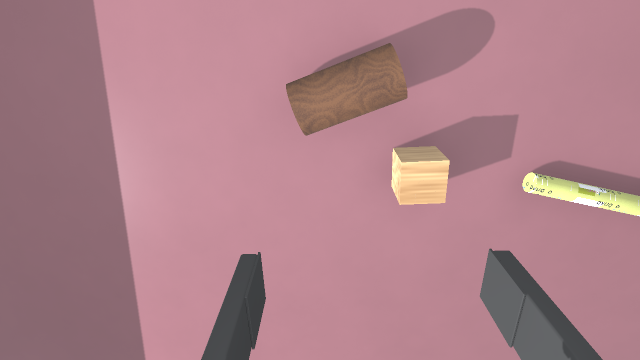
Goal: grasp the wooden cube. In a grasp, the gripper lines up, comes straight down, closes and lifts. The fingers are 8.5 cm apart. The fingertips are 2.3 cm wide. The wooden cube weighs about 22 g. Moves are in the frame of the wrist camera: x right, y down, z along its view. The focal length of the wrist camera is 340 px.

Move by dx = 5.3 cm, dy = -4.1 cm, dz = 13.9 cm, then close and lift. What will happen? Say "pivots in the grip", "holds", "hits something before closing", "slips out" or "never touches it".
holds

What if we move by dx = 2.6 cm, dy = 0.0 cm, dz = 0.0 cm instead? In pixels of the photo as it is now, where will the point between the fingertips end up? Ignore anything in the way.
(439, 274)

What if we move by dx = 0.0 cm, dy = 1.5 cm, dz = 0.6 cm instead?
(370, 309)

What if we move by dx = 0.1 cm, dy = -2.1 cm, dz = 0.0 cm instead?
(375, 220)

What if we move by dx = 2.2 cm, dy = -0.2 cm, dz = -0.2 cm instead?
(432, 270)

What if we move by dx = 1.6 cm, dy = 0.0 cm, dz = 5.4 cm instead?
(387, 247)

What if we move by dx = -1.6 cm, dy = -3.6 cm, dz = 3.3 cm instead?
(329, 181)
